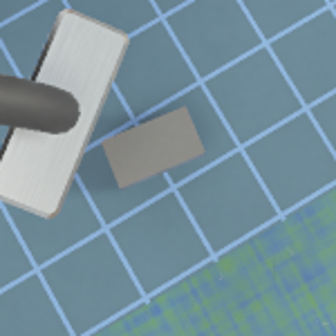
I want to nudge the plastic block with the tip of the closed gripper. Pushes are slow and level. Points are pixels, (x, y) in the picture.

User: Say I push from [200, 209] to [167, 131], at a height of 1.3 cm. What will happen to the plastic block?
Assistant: It slides, and turns counterclockwise by about 50° (seen from above).
